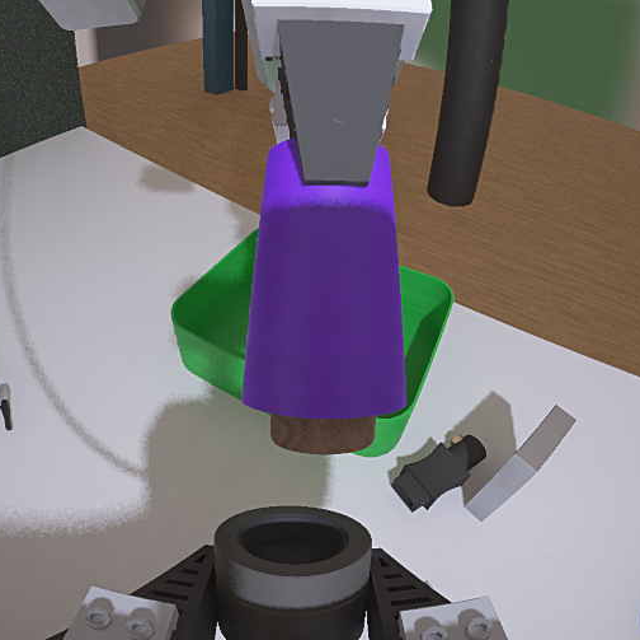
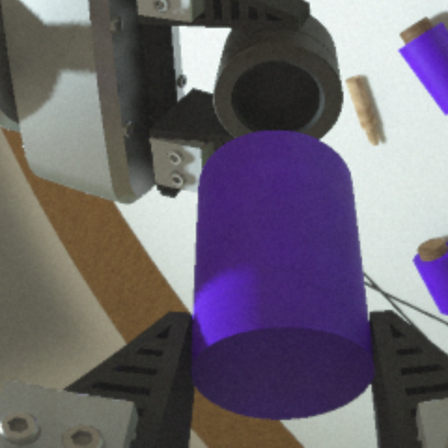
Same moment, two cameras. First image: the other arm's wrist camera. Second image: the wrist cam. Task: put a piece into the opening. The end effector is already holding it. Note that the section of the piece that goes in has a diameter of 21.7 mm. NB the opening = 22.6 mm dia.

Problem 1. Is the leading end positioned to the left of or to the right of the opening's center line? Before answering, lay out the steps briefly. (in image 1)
Leading end at [322, 440], opening at [293, 536]
Gap along the axis ≈ 24.5 mm
Pushed straight in, it lands at [319, 537]
Its miss has a component of 26.1 px to the right
Scale that way ≈ 4.6 px/mm
Offset = 26.1 / 4.6 = 5.7 mm
Answer: right

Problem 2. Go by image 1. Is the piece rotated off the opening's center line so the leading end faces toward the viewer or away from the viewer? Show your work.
If it were straight, the piece would be seen about 72° from end-on
It's seen about 75° from end-on
Its back end leans 75 - 72 = 3° away from the viewer, so its leading end points toward the viewer
Answer: toward
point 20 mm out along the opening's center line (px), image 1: [294, 459]
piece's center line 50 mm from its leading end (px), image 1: [327, 210]
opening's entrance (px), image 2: [277, 100]
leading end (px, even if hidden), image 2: [275, 169]
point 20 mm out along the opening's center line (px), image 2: [276, 140]
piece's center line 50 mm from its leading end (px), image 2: [280, 326]
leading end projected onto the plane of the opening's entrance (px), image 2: [277, 118]
